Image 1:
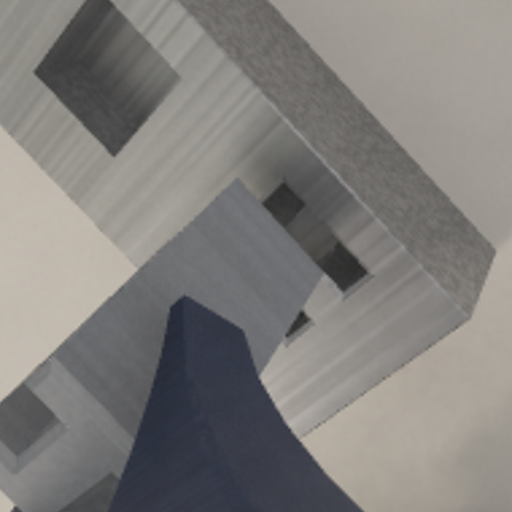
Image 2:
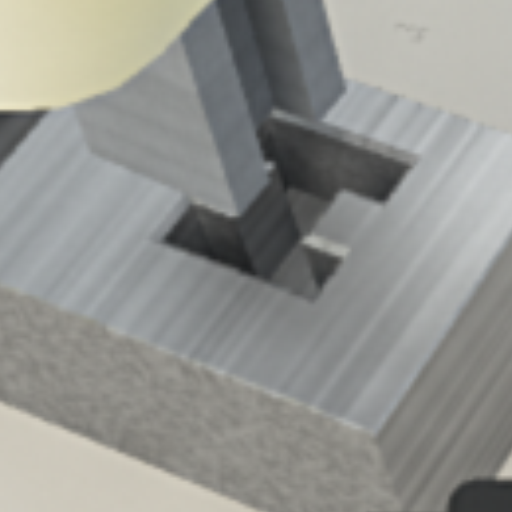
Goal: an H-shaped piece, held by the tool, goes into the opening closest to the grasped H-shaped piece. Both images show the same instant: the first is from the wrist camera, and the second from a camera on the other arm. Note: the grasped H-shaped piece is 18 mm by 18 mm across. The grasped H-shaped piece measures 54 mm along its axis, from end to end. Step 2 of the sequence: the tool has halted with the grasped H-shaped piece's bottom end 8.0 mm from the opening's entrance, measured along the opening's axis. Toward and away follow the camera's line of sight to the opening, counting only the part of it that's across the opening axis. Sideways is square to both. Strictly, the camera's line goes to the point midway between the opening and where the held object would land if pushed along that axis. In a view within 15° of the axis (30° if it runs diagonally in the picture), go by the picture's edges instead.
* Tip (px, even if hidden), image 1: (240, 259)
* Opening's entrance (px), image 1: (284, 265)
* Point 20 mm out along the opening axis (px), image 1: (236, 321)
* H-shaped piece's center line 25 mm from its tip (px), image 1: (175, 337)
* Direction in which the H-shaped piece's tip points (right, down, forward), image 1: [0.33, -0.46, 0.82]
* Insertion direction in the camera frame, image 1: [0.37, -0.45, 0.81]
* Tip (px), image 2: (221, 129)
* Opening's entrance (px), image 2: (285, 197)
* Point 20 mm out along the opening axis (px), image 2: (236, 63)
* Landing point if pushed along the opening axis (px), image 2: (241, 180)
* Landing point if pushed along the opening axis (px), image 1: (260, 239)

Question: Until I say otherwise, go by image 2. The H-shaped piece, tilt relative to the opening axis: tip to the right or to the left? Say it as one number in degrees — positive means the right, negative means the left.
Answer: -2

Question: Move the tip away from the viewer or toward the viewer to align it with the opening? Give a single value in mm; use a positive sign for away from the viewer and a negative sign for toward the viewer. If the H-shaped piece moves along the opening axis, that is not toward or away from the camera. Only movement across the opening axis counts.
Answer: -4.2

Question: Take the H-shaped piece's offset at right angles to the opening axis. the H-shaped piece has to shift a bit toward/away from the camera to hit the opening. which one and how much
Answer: toward, 4.2 mm

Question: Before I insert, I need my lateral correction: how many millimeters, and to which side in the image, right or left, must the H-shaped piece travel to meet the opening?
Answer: 3.5 mm, right

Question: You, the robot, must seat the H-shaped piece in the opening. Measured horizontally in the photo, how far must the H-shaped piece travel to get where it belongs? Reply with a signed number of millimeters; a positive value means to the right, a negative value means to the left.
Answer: +3.5 mm

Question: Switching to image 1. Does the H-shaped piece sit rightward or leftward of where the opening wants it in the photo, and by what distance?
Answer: Leftward, 4.0 mm

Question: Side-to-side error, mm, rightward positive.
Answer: -4.0 mm
